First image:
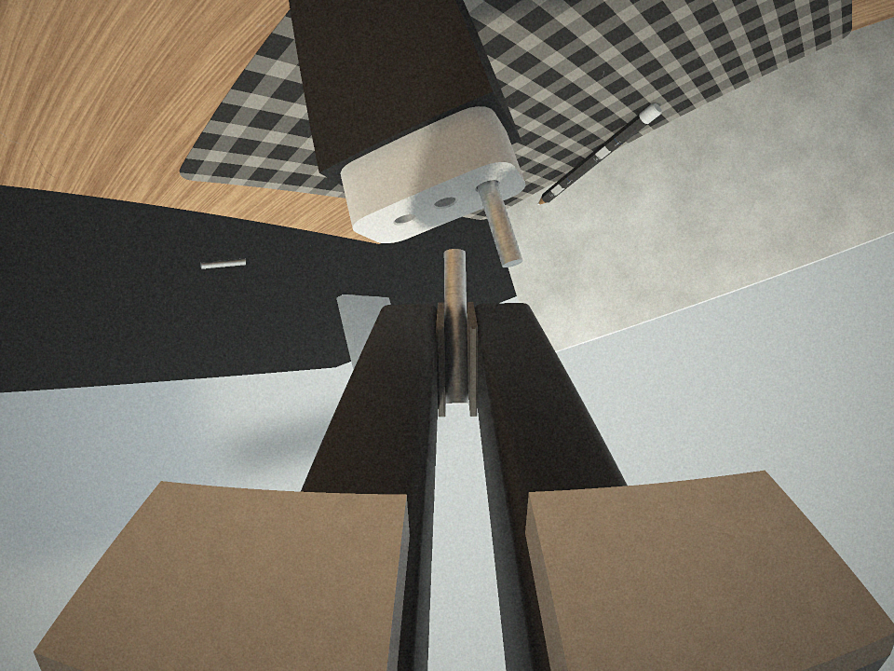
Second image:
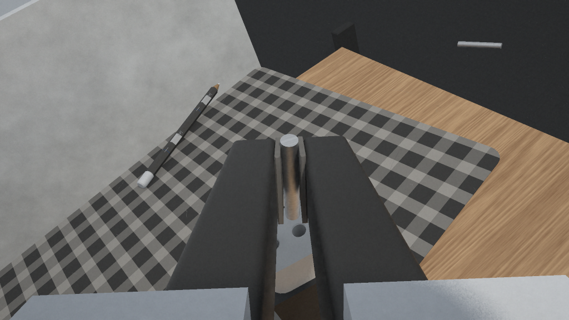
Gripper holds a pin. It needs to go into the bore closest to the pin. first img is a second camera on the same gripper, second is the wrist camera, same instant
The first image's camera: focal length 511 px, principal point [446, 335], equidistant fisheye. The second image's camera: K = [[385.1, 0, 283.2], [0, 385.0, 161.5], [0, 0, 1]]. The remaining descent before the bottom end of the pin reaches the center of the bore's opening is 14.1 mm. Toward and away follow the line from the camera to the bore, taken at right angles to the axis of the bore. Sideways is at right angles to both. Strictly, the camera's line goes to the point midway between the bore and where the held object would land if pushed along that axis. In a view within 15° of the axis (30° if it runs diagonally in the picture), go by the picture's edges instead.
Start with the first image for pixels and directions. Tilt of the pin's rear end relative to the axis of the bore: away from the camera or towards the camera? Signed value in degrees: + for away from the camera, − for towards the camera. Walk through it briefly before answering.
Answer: If it were straight, the pin would be seen about 73° from end-on
It's seen about 70° from end-on
Its rear end leans 73 - 70 = 3° towards the camera, so its leading end points away from the camera
=> -3
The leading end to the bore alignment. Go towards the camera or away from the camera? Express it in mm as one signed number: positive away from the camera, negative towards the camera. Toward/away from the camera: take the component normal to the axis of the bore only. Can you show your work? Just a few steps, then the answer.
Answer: The first image: leading end at [454, 252], bore at [445, 203]
The second image: leading end at [292, 214], bore at [298, 230]
Let g be the gap along the axis, d the offset away from the first image's camera, and s the offset to the right in the first image
s ≈ -1.2 mm
In the first image it looks 11.8 mm out along the axis: 0.92 g + 0.39 d = 11.8
In the second image it looks 5.8 mm out along the axis: 0.59 g + 0.78 d + 0.19 s = 5.8
Solving: g = 14.1 mm, d = -2.9 mm
=> 2.9
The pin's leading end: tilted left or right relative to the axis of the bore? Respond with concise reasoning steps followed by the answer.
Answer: Leading end at [454, 252]
30 mm back along its center line: [456, 379]
If it were straight, that would be at [489, 375]
The difference has a component of 32.6 px left
At about 4.44 px/mm, that's 32.6 / 4.44 = 7.3 mm
Its rear end leans asin(7.3 / 30) = 14° that way, so its leading end points right
=> right
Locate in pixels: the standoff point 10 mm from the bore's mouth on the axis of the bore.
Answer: [456, 239]
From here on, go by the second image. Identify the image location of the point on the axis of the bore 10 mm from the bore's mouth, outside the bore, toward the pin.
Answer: [291, 214]
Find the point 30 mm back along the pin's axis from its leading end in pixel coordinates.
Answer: [289, 153]
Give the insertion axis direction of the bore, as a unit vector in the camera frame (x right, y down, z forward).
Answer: [0.29, 0.66, 0.69]
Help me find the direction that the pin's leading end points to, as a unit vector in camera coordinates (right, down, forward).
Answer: [0.04, 0.67, 0.74]
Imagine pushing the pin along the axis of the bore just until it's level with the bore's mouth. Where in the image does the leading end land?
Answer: [303, 235]
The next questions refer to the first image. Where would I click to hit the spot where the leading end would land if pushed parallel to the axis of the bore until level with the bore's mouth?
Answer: [439, 200]
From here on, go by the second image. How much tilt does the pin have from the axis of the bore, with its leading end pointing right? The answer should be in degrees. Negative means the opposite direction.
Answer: -13
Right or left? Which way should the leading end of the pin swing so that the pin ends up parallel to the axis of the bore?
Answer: right
